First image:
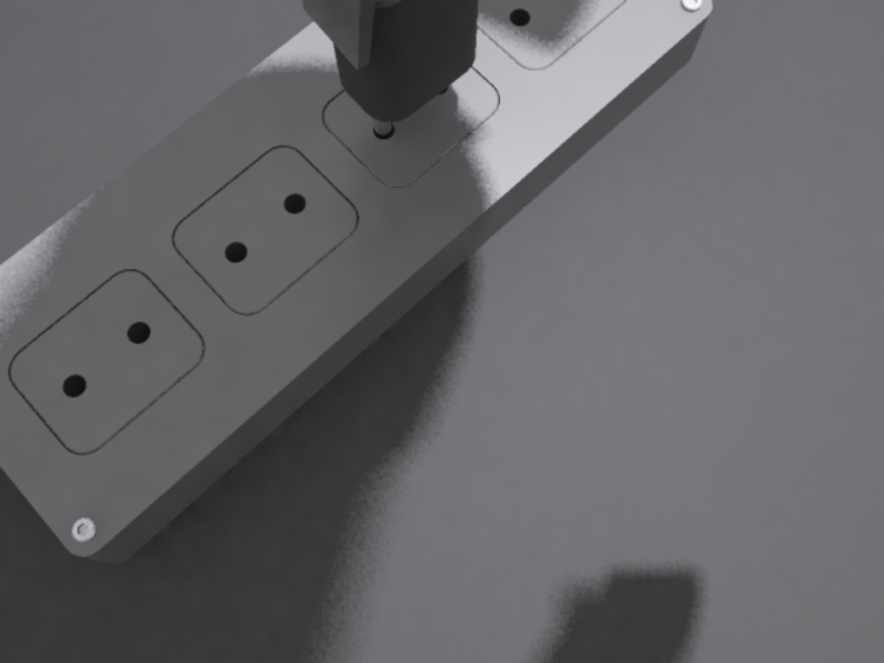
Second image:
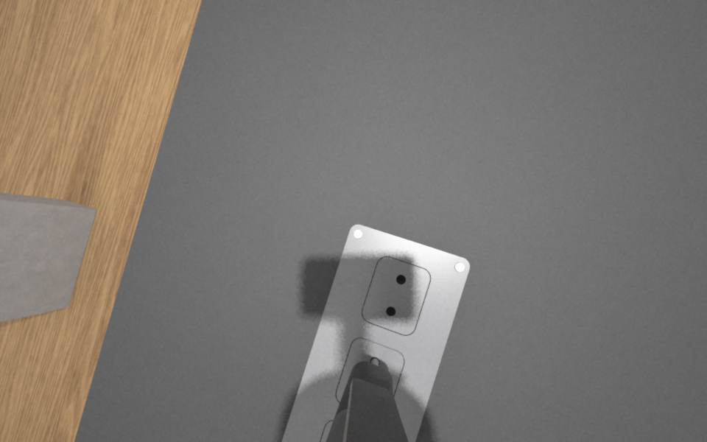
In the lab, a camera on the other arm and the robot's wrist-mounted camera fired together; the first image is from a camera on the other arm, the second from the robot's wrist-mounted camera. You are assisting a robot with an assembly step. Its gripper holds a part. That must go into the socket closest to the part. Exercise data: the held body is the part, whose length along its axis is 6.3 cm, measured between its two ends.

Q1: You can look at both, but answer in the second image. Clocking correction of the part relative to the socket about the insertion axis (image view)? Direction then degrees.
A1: CCW 2 deg

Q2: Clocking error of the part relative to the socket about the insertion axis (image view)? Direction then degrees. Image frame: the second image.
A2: CW 2 deg
